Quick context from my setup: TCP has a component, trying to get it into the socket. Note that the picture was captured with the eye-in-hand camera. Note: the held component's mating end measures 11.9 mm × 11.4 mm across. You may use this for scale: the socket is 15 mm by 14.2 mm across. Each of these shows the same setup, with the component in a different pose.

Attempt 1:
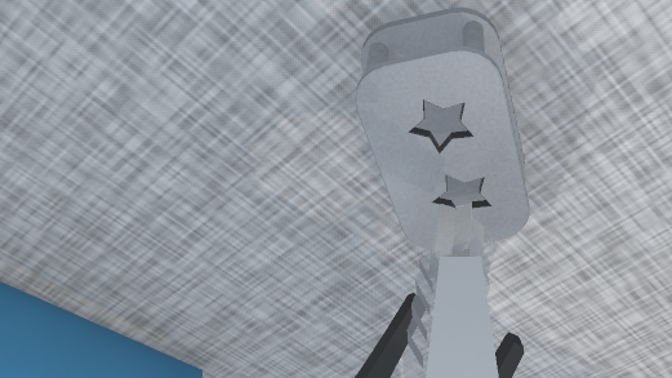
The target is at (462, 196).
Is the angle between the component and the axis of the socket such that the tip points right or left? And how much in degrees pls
right, 3.1°

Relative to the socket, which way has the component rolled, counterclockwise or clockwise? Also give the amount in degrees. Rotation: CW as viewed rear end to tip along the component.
counterclockwise, 11.1°

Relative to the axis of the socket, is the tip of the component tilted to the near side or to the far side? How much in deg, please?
far side, 11.2°

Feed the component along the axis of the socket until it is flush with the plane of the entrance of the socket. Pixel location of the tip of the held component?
(458, 182)

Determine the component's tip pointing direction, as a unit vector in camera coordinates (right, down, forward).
[0.06, -0.60, 0.80]

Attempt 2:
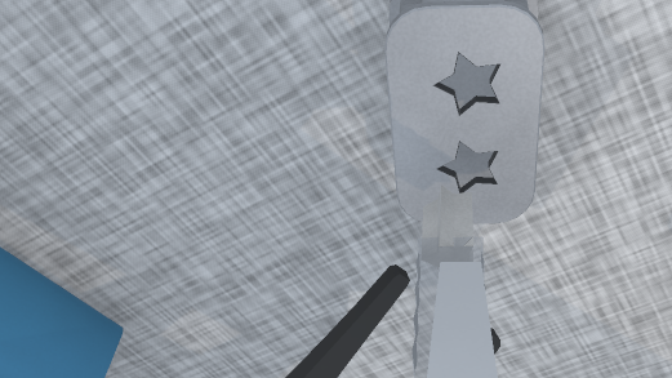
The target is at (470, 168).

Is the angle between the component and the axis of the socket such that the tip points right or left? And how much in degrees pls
left, 0.2°

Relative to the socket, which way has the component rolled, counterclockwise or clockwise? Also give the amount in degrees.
0.0°

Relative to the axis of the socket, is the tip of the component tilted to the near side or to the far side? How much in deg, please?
far side, 3.2°

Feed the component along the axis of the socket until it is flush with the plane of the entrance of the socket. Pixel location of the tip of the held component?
(449, 179)

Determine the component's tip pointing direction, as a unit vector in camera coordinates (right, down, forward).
[0.00, -0.66, 0.75]

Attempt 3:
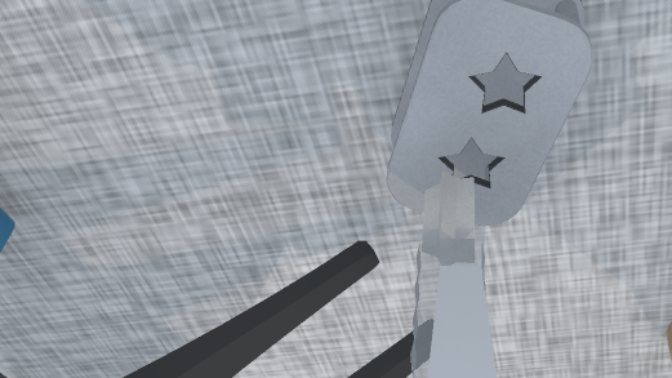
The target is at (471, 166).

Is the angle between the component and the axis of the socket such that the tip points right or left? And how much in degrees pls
0.0°

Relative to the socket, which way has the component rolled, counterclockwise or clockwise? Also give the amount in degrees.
counterclockwise, 18.9°

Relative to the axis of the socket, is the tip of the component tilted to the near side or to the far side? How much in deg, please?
0.0°

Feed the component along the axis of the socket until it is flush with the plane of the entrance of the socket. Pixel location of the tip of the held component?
(452, 172)

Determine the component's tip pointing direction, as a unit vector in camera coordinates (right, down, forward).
[0.01, -0.74, 0.67]

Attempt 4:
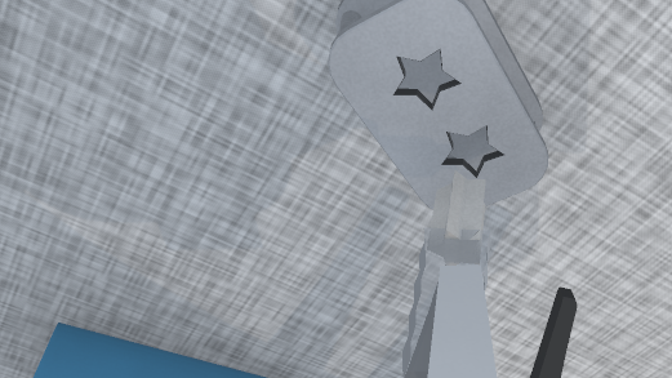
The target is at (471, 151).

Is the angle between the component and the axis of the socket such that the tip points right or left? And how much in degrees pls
right, 5.3°

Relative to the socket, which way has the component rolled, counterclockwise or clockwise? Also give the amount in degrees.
clockwise, 27.5°

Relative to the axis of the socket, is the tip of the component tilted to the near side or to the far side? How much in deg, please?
far side, 0.7°

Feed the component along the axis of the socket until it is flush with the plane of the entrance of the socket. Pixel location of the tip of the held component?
(463, 158)

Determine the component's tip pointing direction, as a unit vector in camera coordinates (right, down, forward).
[0.09, -0.73, 0.68]

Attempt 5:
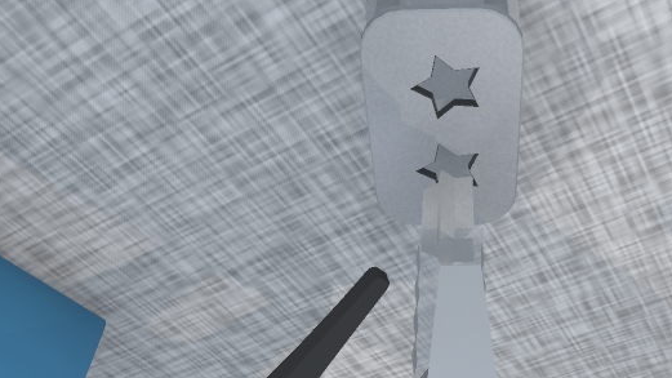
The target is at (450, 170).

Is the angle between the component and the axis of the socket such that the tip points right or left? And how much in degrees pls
0.0°

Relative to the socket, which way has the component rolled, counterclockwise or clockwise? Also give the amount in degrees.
0.0°

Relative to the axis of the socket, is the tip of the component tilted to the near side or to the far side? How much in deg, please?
0.0°

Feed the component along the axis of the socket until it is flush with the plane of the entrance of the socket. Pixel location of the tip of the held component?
(450, 170)

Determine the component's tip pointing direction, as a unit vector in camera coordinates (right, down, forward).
[0.00, -0.74, 0.67]

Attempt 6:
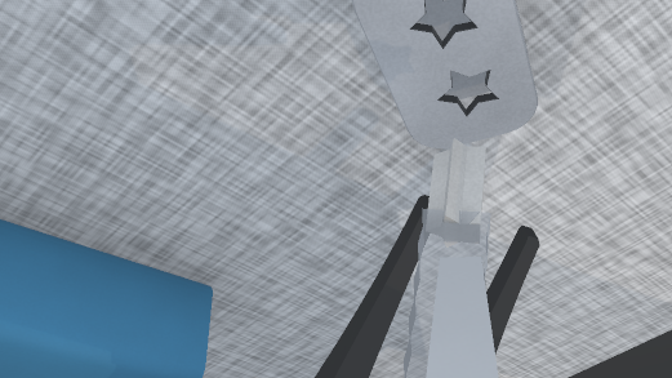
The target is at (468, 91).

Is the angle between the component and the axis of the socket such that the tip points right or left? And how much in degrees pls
right, 10.1°

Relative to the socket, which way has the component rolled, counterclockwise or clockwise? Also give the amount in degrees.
clockwise, 14.7°

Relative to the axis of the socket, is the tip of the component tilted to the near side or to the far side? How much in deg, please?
near side, 3.4°

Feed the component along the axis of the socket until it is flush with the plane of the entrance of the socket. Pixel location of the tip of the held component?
(451, 71)

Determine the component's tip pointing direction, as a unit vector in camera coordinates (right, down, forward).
[0.08, -0.87, 0.48]

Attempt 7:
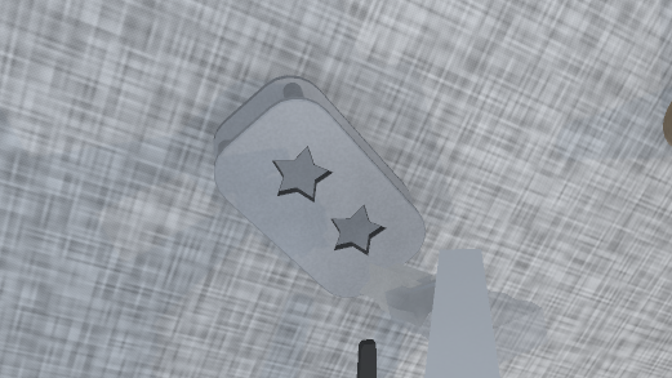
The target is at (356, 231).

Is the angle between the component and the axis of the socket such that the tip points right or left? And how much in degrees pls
left, 20.5°

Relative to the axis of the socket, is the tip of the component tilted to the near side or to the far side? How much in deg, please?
far side, 13.7°

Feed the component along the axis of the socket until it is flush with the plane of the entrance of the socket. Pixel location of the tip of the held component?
(361, 227)

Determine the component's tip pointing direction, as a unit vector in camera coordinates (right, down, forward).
[-0.51, -0.20, 0.84]

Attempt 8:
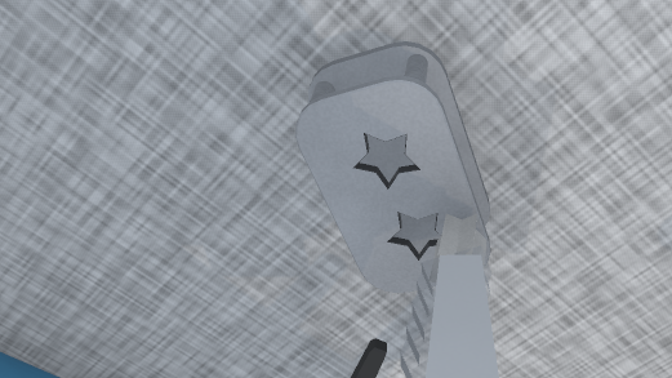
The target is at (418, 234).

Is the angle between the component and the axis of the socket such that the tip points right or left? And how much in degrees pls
right, 3.6°

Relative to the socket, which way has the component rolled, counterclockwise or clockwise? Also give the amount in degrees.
counterclockwise, 2.7°

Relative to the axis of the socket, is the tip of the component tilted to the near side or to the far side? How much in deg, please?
far side, 9.4°

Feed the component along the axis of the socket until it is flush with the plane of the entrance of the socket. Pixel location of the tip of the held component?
(462, 226)

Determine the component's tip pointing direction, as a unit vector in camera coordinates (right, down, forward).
[0.09, -0.53, 0.84]
